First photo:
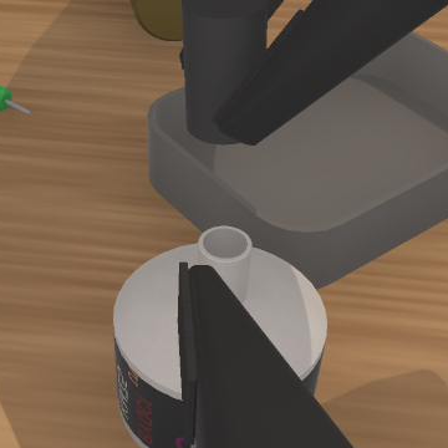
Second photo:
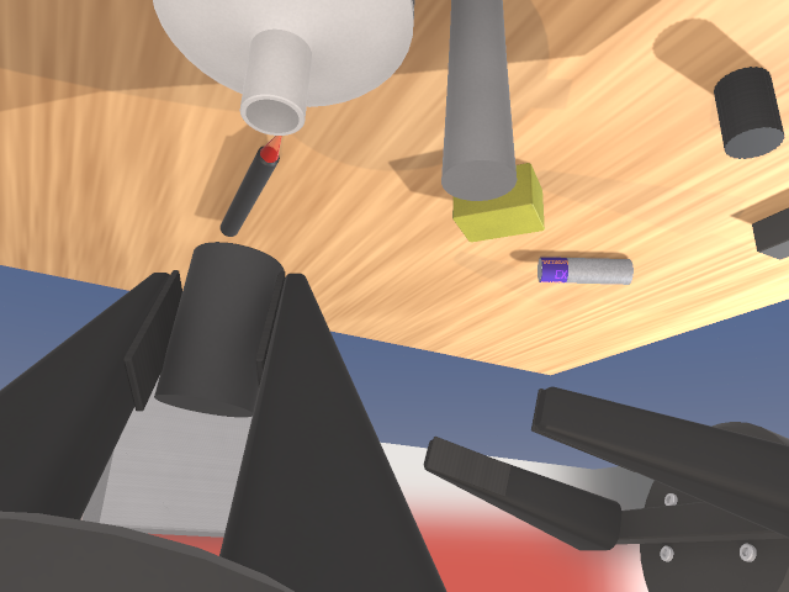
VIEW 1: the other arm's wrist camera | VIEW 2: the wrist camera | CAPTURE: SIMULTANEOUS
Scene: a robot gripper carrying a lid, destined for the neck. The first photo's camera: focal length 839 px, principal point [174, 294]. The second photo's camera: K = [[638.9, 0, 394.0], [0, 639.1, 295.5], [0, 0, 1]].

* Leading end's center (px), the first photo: [225, 125]
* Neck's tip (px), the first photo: [225, 243]
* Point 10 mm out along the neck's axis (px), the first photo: [227, 215]
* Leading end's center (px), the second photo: [239, 261]
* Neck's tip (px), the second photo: [272, 116]
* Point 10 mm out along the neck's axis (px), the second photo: [267, 153]
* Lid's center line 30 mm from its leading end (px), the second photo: [205, 402]
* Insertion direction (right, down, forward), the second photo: [0.04, -0.93, 0.38]
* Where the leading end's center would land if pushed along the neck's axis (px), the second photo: [260, 118]
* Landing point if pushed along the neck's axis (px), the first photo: [218, 236]
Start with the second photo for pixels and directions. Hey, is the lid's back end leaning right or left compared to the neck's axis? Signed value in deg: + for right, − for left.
-5
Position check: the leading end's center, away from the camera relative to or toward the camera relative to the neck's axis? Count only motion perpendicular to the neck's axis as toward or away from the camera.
Away
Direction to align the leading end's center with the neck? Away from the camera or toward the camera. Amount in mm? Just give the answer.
Toward, 1.6 mm
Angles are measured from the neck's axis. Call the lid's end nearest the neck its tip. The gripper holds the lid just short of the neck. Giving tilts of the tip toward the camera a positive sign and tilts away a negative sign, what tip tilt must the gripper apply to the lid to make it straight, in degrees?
-3°
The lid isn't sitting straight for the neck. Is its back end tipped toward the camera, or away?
Away
